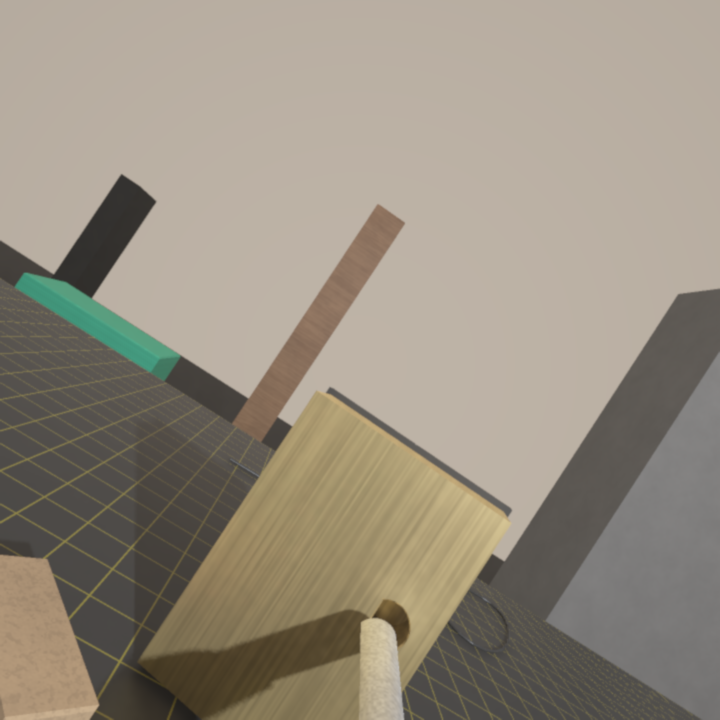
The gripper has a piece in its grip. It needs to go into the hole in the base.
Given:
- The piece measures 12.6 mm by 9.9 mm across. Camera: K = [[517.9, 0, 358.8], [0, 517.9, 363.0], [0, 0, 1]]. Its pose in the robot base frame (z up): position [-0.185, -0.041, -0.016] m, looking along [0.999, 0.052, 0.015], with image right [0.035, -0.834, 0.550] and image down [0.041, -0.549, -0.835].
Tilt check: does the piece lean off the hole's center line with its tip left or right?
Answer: Left
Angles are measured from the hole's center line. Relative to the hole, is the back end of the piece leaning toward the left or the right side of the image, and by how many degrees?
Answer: Toward the right side, 11 degrees
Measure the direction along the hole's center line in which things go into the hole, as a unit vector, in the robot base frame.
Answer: [0.99, -0.15, 0.00]
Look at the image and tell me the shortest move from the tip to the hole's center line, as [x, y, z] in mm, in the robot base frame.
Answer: [-0.2, -1.2, 2.5]
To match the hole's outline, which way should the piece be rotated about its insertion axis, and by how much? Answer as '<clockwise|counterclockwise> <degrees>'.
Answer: clockwise 35
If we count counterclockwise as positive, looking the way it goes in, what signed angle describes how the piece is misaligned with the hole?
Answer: 35°
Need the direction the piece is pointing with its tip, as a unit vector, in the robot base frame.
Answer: [0.99, 0.07, 0.07]
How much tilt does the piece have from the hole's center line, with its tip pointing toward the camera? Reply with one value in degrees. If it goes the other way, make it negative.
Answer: 7
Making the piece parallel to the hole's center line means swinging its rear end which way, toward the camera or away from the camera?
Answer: Toward
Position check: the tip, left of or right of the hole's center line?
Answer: Left
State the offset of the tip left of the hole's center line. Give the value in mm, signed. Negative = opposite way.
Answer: 1.8
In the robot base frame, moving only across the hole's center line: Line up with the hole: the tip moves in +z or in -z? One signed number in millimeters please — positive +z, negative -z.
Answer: 2.5
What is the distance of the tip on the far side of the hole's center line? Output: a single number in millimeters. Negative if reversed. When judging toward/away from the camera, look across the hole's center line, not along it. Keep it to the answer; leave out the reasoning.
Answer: 2.1
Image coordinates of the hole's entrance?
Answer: (385, 625)
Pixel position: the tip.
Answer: (374, 639)
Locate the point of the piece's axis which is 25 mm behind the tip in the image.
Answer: (375, 701)
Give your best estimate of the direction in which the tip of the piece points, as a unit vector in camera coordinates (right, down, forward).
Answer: [0.01, -0.06, 1.00]
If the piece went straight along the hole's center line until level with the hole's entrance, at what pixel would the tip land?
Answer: (377, 629)
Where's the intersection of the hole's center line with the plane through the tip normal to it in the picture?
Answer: (382, 634)
